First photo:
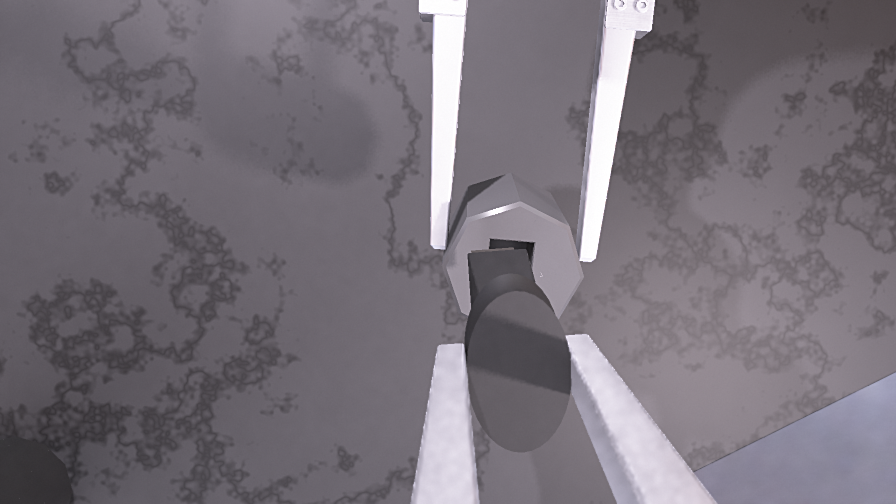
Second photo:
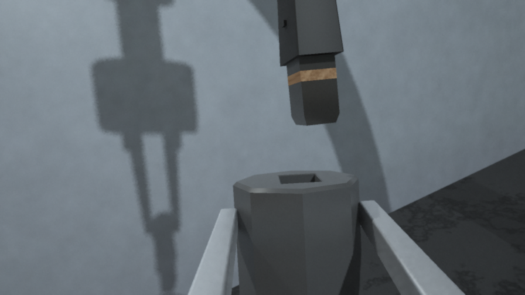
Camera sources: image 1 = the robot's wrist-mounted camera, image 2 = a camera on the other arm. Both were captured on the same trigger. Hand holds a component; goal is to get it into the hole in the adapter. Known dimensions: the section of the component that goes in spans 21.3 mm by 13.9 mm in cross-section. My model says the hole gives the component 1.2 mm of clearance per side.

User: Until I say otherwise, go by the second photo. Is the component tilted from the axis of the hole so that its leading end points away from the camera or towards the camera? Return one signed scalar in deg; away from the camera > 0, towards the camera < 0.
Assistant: +2
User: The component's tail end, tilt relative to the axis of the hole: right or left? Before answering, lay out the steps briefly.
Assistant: Leading end at (314, 123)
30 mm back along its center line: (308, 48)
If it were straight, that would be at (311, 48)
The difference has a component of 3.4 px left
At about 2.52 px/mm, that's 3.4 / 2.52 = 1.3 mm
Its tail end leans asin(1.3 / 30) = 2° that way, so its leading end points right
Answer: Left
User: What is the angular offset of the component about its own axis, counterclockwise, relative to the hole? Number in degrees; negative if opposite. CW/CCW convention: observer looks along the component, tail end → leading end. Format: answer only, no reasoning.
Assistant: +9
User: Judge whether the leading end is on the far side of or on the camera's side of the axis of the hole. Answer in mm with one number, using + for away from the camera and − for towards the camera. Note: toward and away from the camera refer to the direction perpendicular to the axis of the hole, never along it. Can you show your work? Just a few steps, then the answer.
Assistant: The second photo: leading end at (314, 123), hole at (299, 178)
The first photo: leading end at (493, 276), hole at (508, 271)
Let g be the gap along the axis, d the offset away from the second photo's camera, and s the offset to the right in the second photo
s ≈ 7.5 mm
In the second photo it looks 21.8 mm out along the axis: 0.99 g + 0.15 d = 21.8
In the first photo it looks 0.8 mm out along the axis: 0.32 g + 0.88 d - 0.35 s = 0.8
Solving: g = 22.7 mm, d = -4.4 mm
Answer: -4.4
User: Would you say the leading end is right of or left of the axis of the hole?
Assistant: Right
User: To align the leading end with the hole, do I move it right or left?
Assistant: Left
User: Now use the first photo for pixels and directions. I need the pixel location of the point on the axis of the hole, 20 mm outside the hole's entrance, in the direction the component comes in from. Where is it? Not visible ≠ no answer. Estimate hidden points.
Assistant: (511, 289)
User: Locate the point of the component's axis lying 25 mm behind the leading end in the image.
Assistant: (499, 301)
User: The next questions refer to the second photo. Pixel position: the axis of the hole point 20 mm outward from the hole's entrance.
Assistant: (296, 131)
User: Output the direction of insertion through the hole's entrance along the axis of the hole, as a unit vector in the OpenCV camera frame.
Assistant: [0.06, 1.00, 0.07]
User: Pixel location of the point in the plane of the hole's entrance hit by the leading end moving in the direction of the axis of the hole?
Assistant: (317, 179)
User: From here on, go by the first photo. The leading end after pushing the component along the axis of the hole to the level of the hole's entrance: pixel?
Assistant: (491, 257)
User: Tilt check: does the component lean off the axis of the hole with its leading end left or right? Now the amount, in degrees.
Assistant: 3 deg left
